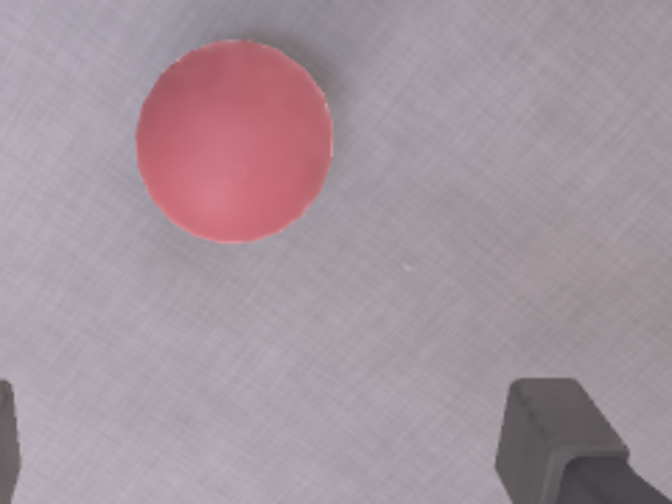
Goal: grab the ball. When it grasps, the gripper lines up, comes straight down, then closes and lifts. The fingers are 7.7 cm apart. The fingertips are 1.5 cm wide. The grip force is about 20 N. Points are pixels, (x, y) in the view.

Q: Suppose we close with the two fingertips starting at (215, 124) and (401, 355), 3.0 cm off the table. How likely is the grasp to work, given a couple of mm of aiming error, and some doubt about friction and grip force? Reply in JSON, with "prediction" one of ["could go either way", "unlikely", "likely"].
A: {"prediction": "unlikely"}
